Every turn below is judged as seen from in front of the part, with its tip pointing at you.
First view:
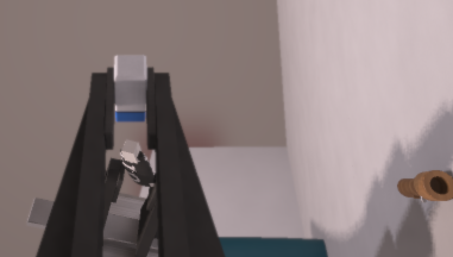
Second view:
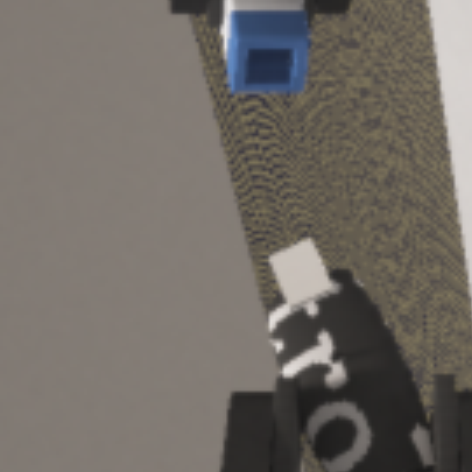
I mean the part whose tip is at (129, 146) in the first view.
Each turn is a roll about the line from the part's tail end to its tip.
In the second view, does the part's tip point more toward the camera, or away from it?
away
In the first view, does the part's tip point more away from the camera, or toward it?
toward
